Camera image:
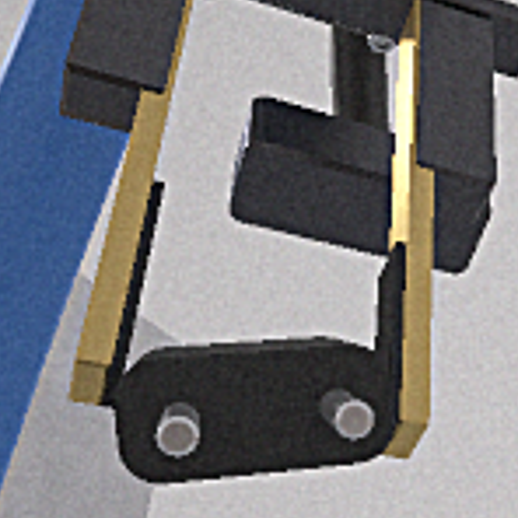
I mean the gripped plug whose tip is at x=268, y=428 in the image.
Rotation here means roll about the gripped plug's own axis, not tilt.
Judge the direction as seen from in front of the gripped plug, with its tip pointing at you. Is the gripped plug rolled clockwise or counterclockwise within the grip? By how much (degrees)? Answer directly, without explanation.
counterclockwise, 16°
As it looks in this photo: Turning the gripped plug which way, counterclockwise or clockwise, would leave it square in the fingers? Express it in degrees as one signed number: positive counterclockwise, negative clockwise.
-16
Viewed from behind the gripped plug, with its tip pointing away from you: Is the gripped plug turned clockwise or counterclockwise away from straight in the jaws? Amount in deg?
clockwise, 16°
